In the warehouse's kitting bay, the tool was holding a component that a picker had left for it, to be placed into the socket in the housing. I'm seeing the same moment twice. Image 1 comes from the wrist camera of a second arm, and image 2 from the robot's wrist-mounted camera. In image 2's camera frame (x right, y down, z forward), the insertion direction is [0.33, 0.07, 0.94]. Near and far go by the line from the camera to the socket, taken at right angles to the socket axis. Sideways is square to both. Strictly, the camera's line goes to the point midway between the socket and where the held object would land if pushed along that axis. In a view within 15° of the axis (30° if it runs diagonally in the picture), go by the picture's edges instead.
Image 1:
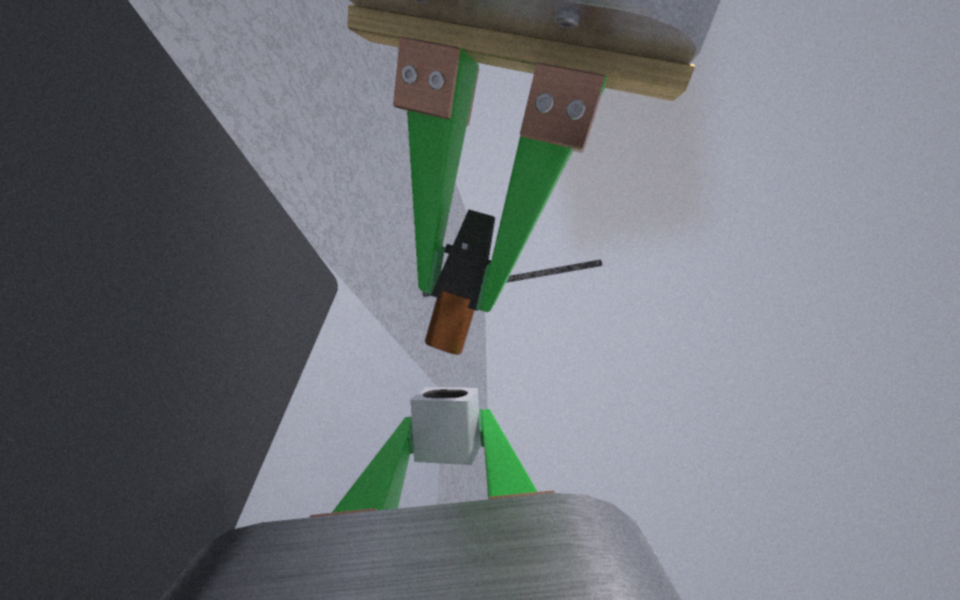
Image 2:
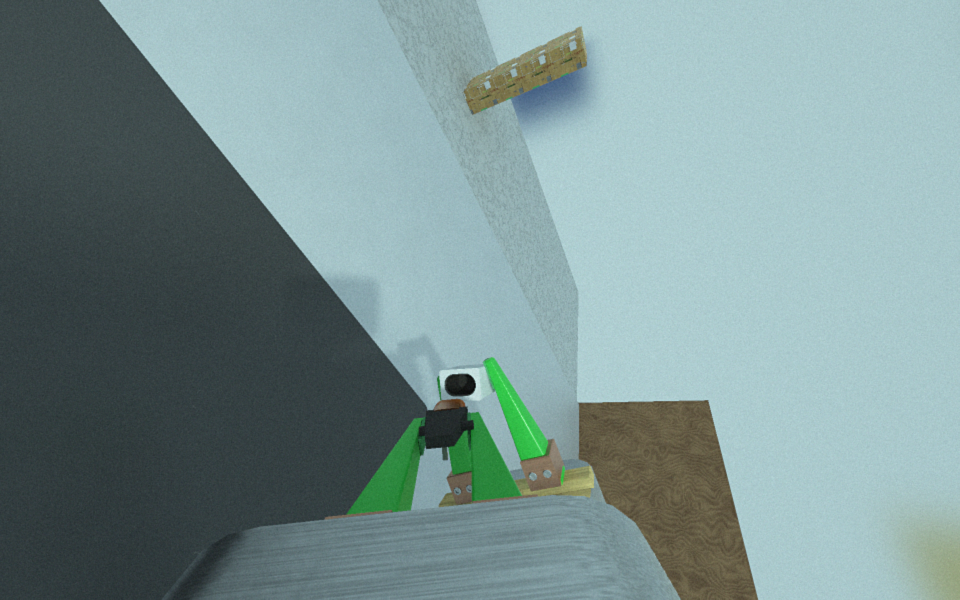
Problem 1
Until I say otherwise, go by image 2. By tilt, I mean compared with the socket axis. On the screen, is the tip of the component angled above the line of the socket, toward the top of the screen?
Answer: Yes

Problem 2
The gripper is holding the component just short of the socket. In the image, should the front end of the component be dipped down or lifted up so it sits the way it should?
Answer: down

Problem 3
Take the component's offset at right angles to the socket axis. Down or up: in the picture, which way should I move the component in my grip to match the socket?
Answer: up

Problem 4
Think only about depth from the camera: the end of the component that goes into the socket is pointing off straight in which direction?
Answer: Away from the camera
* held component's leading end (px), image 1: [443, 347]
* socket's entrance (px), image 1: [445, 393]
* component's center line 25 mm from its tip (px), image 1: [461, 283]
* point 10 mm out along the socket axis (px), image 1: [443, 368]
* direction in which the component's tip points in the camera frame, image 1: [-0.29, 0.95, 0.13]
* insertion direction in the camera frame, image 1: [0.05, 1.00, 0.03]
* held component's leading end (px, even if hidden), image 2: [450, 408]
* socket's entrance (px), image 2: [459, 384]
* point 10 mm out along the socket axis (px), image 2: [452, 388]
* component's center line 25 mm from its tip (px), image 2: [446, 421]
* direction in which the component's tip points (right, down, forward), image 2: [-0.01, 0.09, 1.00]
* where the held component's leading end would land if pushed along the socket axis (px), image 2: [465, 400]
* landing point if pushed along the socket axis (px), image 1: [445, 400]
